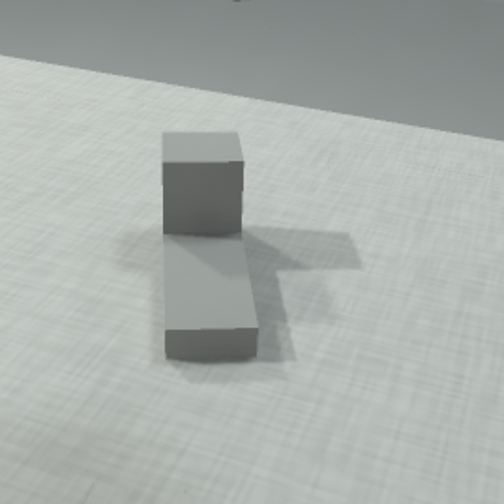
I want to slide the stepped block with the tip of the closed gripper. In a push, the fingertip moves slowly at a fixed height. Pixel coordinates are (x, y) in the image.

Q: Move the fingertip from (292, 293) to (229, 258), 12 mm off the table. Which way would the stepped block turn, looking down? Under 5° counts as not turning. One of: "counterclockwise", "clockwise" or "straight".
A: clockwise
